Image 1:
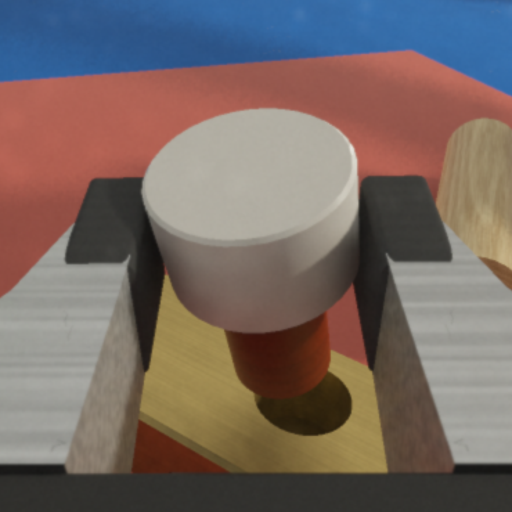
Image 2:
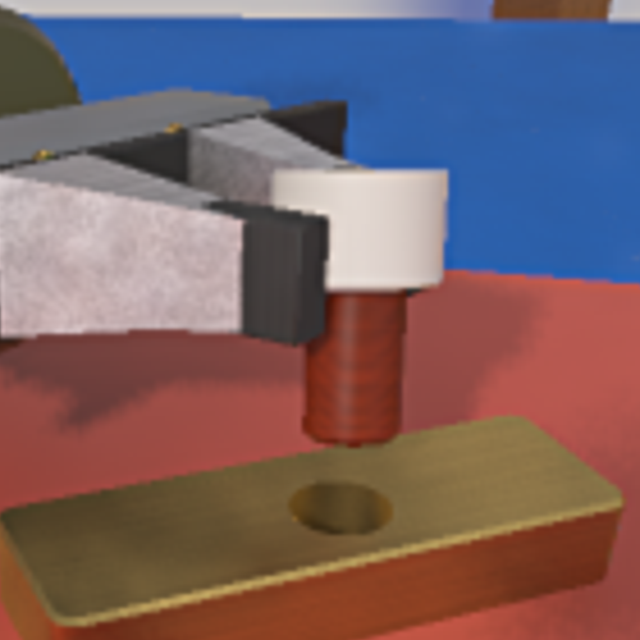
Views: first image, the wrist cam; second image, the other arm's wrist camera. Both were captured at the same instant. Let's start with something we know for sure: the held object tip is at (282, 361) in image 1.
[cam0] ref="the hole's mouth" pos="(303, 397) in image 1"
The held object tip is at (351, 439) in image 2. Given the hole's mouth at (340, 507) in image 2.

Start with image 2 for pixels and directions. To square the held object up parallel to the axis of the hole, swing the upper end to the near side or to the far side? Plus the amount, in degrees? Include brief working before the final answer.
If it were straight, the held object would be seen about 63° from end-on
It's seen about 80° from end-on
Its upper end leans 80 - 63 = 17° to the far side, so its tip points to the near side
Answer: Near side, 17°

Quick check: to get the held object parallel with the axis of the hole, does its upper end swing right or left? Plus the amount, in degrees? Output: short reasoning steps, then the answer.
Tip at (351, 439)
30 mm back along its center line: (358, 236)
If it were straight, that would be at (371, 249)
The difference has a component of 14.6 px left
At about 6.86 px/mm, that's 14.6 / 6.86 = 2.1 mm
Its upper end leans asin(2.1 / 30) = 4° that way, so its tip points right
Answer: Right, 4°

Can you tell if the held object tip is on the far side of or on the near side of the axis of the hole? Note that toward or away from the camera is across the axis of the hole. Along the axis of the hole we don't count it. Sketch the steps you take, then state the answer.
Image 2: tip at (351, 439), hole at (340, 507)
Image 1: tip at (282, 361), hole at (303, 397)
Let g be the gap along the axis, d the offset away from image 2's camera, and s the offset to the right in image 2
s ≈ 0.5 mm
In image 2 it looks 10.8 mm out along the axis: 0.87 g + 0.5 d = 10.8
In image 1 it looks 4.8 mm out along the axis: 0.71 g - 0.45 d + 0.55 s = 4.8
Solving: g = 9.5 mm, d = 5.0 mm
Answer: Far side

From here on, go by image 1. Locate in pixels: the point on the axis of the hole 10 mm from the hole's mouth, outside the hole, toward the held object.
(311, 353)

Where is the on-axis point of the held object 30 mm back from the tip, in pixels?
(257, 223)

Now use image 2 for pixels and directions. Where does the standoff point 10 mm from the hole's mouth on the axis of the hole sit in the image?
(346, 451)

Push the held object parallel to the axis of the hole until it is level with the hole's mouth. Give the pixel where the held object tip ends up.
(345, 492)

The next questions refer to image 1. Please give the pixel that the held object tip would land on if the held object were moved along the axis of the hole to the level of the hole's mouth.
(276, 403)

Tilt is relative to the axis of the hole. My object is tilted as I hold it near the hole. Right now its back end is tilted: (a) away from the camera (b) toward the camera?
b

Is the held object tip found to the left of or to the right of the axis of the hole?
Left

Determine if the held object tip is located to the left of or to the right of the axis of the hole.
Left

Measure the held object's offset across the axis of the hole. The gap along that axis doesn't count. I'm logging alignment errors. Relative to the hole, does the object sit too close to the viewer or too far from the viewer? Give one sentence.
It sits too close to the viewer.
